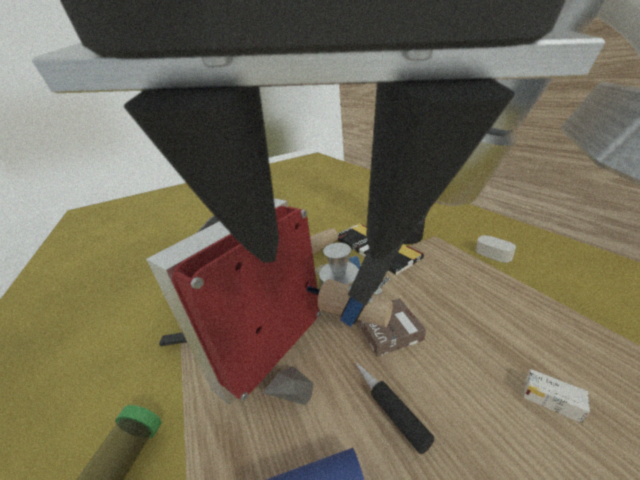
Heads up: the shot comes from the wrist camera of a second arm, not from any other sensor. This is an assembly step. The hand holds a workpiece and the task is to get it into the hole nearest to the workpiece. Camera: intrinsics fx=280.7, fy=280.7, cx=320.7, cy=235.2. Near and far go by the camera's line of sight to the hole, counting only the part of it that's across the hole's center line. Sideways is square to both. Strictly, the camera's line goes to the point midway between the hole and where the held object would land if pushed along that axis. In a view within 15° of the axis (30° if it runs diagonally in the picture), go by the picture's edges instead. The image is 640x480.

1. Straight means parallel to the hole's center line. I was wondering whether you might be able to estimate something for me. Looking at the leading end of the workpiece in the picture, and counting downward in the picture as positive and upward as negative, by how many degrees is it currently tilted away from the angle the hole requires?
+4°
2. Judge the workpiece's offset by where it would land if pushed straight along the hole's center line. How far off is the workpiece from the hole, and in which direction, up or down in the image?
2.7 mm down
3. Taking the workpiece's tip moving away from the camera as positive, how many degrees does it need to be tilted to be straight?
5°
